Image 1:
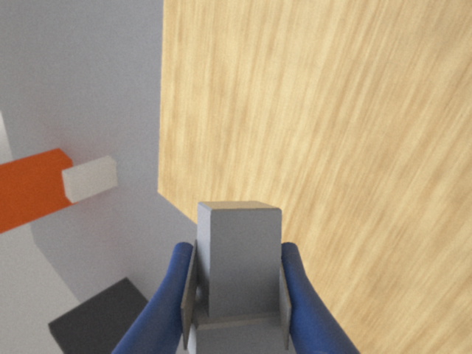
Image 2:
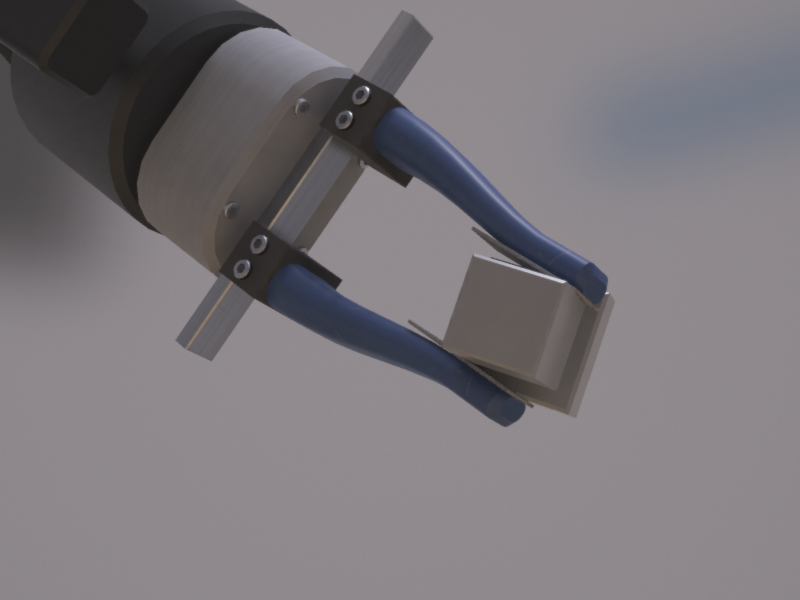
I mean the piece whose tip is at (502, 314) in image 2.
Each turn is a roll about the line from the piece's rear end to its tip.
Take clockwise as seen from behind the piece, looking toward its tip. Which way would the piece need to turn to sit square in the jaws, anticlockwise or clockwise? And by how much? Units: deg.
16° anticlockwise
